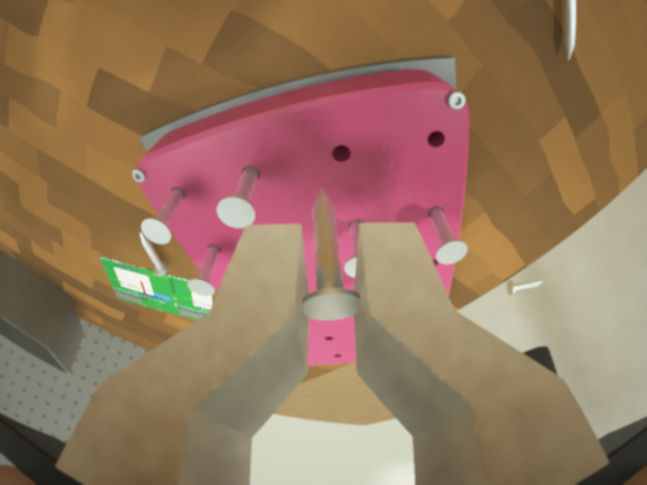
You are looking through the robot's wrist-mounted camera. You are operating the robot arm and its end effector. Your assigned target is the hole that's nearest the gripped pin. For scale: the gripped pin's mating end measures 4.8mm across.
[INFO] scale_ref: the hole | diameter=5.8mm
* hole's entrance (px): (341, 153)
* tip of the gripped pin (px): (321, 188)
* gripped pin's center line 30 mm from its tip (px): (331, 305)
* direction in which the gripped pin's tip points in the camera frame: [-0.06, -0.78, 0.62]
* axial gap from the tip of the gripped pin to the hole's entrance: 21.8 mm
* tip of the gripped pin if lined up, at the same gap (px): (345, 195)
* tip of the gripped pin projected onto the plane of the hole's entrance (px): (322, 147)
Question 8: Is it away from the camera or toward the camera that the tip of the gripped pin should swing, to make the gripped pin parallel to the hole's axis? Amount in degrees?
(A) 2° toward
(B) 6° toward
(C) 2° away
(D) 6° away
D
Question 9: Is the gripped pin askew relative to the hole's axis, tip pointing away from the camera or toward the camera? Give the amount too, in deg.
toward, 6°
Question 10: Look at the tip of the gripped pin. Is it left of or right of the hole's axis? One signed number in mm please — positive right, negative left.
-5.6
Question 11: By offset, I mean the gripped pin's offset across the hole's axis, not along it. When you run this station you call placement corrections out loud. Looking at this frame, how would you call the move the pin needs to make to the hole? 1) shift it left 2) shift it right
2
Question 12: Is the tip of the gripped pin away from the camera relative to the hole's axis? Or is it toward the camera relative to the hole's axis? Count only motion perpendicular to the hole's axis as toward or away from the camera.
toward
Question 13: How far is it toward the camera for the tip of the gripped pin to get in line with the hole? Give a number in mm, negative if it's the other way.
-2.3
